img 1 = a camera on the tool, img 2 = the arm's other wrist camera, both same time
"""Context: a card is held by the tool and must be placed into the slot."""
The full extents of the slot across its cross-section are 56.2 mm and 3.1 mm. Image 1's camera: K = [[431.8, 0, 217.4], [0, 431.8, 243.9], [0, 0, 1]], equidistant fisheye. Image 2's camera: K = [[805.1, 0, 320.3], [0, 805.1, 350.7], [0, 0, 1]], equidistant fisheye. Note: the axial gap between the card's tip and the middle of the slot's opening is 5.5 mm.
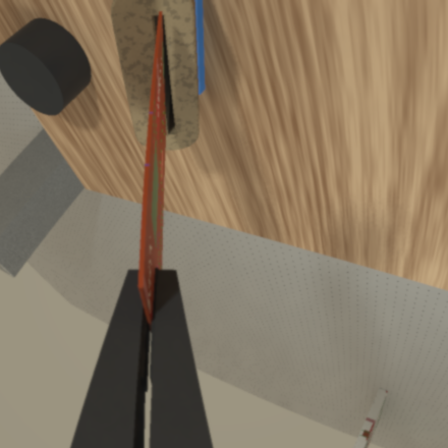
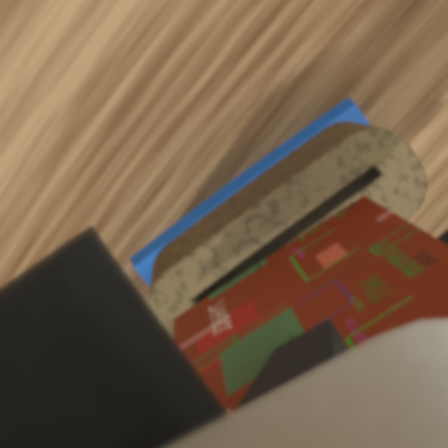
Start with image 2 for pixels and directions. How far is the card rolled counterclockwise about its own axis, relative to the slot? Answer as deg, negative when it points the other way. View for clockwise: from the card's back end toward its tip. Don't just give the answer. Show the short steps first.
Across its tip, its midline runs from (179, 316) to (359, 200)
Matched to the slot, that would run from (183, 321) to (356, 194)
So it's rolled about 4° clockwise
Final answer: -4
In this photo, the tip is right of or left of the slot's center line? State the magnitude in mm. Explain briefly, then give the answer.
Tip at (269, 258), slot at (287, 236)
Gap along the axis ≈ 5.5 mm
Pushed straight in, it lands at (266, 253)
Its miss has a component of 20.9 px left
Scale that way ≈ 4.08 px/mm
Offset = 20.9 / 4.08 = 5.1 mm
Final answer: left, 5.1 mm
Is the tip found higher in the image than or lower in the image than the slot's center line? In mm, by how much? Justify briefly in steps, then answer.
Tip at (269, 258), slot at (287, 236)
Gap along the axis ≈ 5.5 mm
Pushed straight in, it lands at (266, 253)
Its miss has a component of 15.8 px down in the image
Scale that way ≈ 4.02 px/mm
Offset = 15.8 / 4.02 = 3.9 mm
Final answer: lower, 3.9 mm
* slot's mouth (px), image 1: (165, 82)
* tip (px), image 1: (162, 78)
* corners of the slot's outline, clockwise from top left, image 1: (153, 16), (163, 16), (176, 135), (168, 135)
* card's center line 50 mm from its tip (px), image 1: (156, 201)
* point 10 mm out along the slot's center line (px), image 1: (164, 101)
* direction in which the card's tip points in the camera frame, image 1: [-0.04, -0.88, 0.48]
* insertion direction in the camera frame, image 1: [-0.04, -0.88, 0.48]
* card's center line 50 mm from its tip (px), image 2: (301, 316)
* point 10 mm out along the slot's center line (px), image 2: (293, 244)
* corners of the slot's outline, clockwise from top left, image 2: (191, 300), (376, 164), (383, 174), (198, 310)
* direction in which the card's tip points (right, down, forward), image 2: [-0.18, -0.32, 0.93]
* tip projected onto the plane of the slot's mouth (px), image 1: (163, 68)
